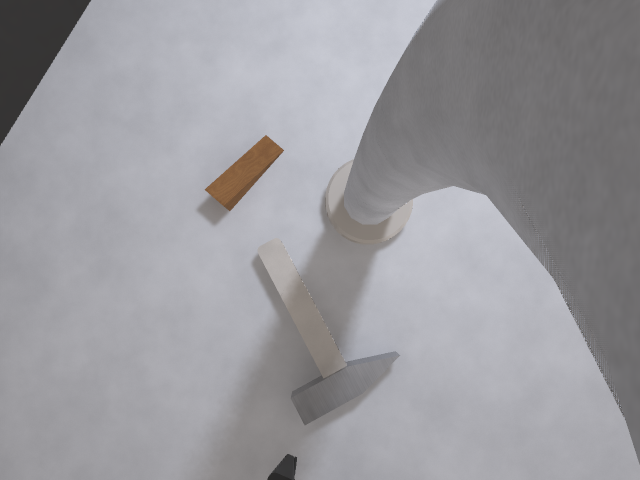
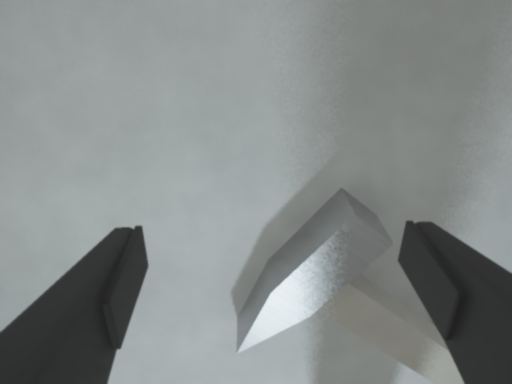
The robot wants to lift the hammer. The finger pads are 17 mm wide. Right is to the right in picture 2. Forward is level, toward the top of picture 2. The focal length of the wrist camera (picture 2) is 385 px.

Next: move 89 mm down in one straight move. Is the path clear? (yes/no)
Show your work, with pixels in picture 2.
Path of the gripper's tip: (274, 243) to (262, 148)
Height above the table: 80 mm to -8 mm
After 81 mm, a finger hits the table at (350, 138).
Answer: no

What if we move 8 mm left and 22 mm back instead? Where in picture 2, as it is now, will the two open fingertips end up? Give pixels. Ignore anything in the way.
(132, 295) and (370, 289)

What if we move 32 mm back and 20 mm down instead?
(166, 280) and (370, 275)

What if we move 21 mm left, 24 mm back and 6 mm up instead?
(89, 312) and (336, 305)

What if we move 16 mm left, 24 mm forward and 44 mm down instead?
(121, 134) and (334, 131)

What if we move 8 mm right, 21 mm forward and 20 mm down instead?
(172, 163) and (411, 160)

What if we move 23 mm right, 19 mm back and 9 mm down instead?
(218, 272) and (442, 267)
